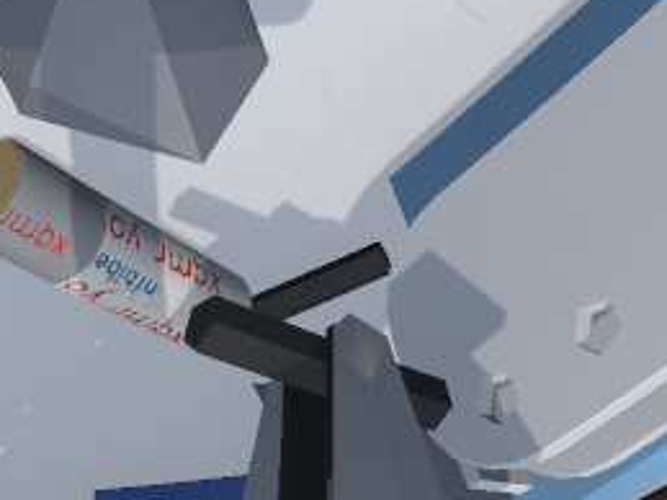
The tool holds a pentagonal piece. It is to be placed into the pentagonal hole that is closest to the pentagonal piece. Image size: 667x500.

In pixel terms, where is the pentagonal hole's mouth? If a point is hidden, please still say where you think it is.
(496, 398)
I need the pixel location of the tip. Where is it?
(435, 406)
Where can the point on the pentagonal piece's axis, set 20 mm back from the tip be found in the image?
(338, 373)
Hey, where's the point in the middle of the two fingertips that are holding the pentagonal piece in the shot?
(326, 354)
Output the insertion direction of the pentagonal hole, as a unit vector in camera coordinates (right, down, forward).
[0.70, 0.39, 0.60]
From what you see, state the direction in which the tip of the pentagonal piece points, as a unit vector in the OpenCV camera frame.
[0.78, 0.44, 0.45]
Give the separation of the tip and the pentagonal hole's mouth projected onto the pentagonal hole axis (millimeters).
7.8 mm
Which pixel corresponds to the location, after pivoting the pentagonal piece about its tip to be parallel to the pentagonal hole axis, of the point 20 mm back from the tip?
(349, 387)
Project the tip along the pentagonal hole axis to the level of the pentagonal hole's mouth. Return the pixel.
(465, 412)
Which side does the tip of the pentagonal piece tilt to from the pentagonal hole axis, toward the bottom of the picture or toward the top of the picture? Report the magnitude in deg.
down, 4°
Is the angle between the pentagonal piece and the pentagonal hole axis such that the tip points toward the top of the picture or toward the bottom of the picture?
down
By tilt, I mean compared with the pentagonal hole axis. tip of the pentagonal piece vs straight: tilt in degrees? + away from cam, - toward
-9°
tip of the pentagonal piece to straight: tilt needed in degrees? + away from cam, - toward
+9°
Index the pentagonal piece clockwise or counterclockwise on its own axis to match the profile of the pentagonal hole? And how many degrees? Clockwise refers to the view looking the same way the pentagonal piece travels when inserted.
clockwise, 2°
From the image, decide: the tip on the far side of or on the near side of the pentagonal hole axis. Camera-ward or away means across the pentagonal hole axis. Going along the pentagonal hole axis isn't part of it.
far side
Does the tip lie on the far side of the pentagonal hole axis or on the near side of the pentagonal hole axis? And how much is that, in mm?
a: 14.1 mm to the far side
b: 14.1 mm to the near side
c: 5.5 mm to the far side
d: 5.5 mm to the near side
c
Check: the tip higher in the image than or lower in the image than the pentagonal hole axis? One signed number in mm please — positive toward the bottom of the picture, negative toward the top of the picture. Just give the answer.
3.4
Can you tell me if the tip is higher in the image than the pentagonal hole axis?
no
